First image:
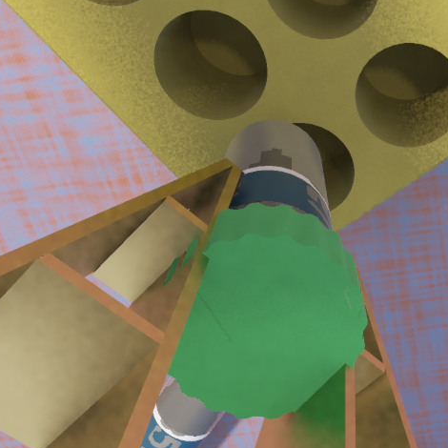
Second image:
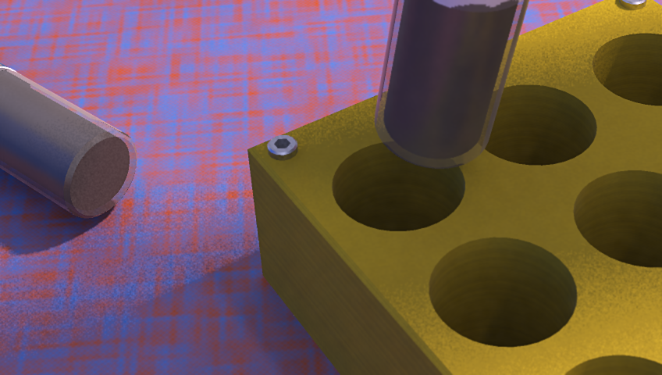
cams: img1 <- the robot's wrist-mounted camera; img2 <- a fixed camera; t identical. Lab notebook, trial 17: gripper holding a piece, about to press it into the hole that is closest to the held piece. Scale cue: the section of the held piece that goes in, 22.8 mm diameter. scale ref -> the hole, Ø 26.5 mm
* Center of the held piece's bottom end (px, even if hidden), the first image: (273, 165)
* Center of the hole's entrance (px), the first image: (302, 171)
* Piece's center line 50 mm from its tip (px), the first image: (268, 243)
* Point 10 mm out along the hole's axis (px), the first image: (298, 188)
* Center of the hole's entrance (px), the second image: (398, 184)
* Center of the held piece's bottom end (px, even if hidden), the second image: (431, 127)
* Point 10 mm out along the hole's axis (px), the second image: (398, 146)
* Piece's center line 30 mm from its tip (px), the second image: (457, 12)
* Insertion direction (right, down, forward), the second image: [0.04, 0.74, 0.67]
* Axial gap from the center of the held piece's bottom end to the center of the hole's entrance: 10.3 mm
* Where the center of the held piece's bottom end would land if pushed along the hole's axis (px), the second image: (430, 166)
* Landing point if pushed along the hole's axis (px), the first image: (279, 148)

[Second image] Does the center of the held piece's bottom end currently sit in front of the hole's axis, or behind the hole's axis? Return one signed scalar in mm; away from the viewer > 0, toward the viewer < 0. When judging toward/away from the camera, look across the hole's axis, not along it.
5.3

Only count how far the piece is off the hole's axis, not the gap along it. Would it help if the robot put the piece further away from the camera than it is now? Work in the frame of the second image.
No

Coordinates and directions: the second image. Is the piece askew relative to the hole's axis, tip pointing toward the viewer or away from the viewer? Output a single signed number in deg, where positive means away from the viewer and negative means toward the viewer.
8

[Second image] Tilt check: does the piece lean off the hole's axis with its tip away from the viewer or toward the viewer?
Away

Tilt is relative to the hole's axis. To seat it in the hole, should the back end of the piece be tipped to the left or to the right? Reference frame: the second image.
left

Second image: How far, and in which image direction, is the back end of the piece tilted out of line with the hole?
8° to the right

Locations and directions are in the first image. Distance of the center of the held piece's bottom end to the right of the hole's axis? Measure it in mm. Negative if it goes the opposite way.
-7.2

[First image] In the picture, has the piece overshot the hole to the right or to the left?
It has overshot to the left.
